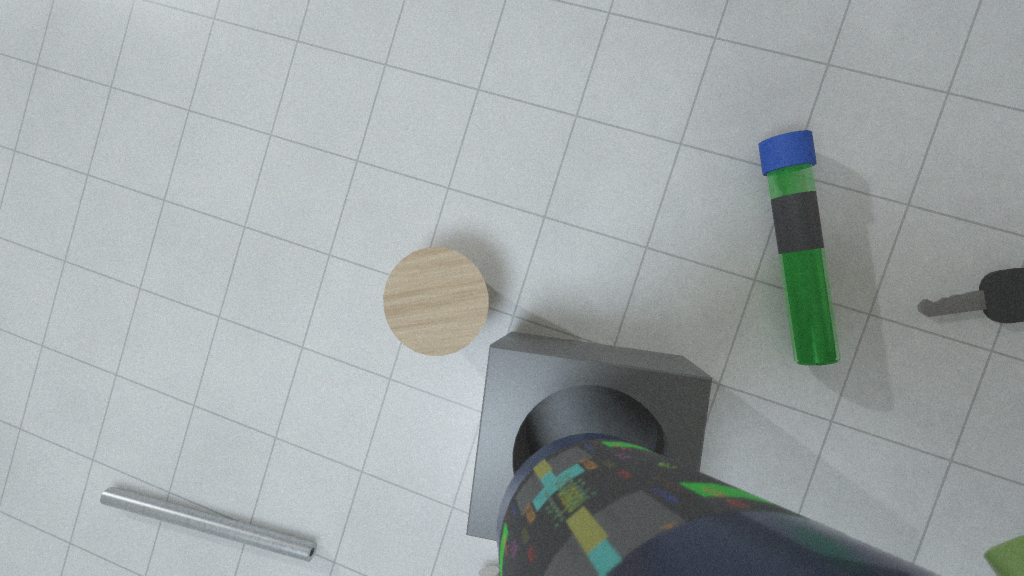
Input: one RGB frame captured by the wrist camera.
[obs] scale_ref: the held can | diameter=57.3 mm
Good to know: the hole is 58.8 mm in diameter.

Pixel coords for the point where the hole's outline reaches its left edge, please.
(512, 461)

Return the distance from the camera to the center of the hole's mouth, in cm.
20.1 cm

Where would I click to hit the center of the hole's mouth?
(590, 464)

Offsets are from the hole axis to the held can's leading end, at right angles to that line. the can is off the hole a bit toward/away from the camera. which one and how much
away, 7.5 mm

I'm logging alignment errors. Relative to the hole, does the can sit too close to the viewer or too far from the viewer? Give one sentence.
It sits too far from the viewer.

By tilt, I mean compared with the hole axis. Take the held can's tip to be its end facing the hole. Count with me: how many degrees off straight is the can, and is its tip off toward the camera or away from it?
10 degrees, away from the camera.

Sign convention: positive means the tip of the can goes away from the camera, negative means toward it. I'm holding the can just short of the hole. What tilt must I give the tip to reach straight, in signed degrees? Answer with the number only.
-10

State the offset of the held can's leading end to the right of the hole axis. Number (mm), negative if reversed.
-0.2

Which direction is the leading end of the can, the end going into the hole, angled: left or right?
left

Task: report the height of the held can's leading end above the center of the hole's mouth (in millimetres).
35.5

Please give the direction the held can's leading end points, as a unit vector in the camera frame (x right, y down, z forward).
[-0.07, 0.17, 0.98]

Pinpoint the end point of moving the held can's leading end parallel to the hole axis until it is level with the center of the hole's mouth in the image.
(590, 484)

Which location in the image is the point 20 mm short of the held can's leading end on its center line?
(608, 553)

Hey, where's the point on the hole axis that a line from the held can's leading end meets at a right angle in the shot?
(591, 505)

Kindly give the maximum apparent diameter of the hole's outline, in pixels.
164

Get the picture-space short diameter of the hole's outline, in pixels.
154

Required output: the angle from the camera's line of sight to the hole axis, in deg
19
